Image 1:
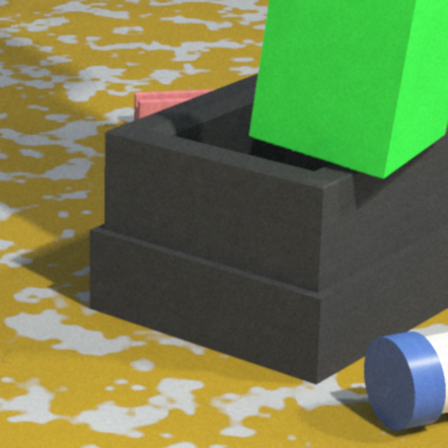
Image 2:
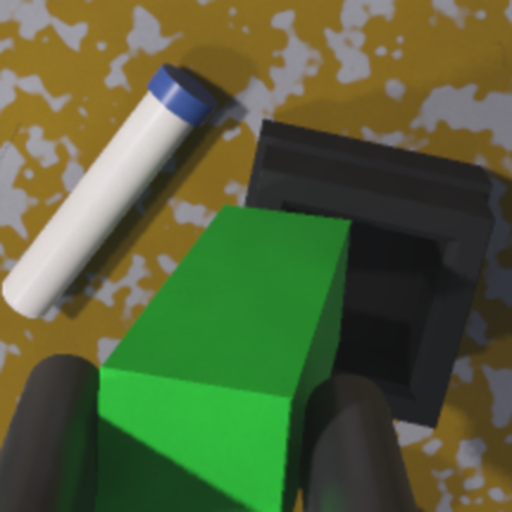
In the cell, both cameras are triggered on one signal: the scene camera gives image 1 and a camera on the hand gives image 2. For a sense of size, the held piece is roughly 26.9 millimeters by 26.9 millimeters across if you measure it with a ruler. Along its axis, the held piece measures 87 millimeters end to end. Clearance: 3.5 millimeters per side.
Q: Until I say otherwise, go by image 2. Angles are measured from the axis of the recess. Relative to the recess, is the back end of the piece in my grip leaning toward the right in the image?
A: No
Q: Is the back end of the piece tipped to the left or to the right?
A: left
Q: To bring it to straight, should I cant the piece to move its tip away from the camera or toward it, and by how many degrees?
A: Tip toward the camera, 2°
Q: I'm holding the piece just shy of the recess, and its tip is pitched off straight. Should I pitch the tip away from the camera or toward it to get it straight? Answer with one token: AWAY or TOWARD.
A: TOWARD
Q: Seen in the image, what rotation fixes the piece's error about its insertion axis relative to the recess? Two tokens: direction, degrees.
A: clockwise 8
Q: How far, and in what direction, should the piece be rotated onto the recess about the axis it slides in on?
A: 8 degrees clockwise
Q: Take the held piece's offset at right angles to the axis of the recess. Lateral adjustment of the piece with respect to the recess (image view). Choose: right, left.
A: Right
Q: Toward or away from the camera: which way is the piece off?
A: Toward the camera
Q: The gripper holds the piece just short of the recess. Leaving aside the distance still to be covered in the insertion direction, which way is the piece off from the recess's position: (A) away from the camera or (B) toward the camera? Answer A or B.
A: B
